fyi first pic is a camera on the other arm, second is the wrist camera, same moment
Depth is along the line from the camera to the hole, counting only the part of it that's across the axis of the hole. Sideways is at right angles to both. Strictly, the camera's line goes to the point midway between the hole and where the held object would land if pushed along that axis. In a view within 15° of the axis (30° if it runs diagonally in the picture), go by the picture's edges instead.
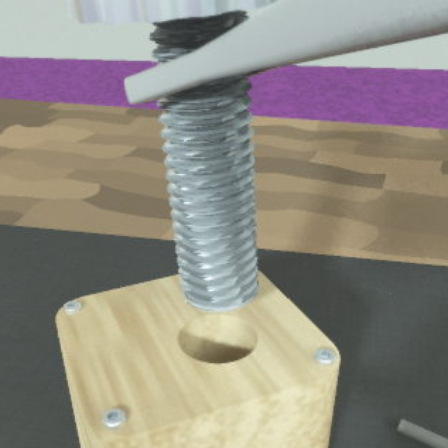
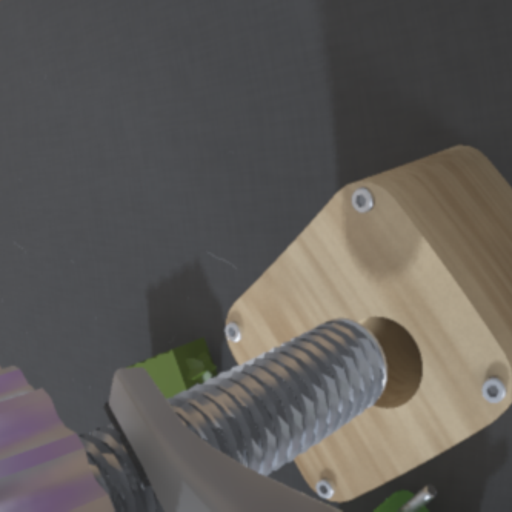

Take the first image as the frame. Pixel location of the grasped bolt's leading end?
(219, 291)

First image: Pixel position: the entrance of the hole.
(217, 337)

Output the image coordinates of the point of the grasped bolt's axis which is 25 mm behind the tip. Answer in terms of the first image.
(212, 201)

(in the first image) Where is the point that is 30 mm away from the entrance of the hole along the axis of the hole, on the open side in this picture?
(216, 233)

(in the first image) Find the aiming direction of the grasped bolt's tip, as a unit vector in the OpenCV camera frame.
[0.12, 0.83, 0.54]

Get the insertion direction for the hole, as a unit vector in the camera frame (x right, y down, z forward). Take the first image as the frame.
[0.06, 0.85, 0.53]

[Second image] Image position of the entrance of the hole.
(381, 363)

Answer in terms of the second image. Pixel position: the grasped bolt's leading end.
(349, 362)

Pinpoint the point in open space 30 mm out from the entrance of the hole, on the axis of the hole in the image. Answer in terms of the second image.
(291, 421)

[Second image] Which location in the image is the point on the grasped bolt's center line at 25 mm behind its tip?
(260, 415)

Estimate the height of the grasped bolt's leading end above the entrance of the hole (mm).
11

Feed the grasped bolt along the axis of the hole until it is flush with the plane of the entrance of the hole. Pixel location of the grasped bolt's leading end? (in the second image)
(379, 343)

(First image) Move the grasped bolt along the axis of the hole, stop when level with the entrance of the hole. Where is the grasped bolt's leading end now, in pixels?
(220, 327)

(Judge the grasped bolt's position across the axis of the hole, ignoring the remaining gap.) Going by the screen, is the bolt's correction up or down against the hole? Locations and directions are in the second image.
The correction is down on the screen.

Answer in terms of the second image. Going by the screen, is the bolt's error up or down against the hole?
The error is up on the screen.

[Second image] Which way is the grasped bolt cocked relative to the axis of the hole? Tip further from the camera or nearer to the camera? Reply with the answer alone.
Nearer
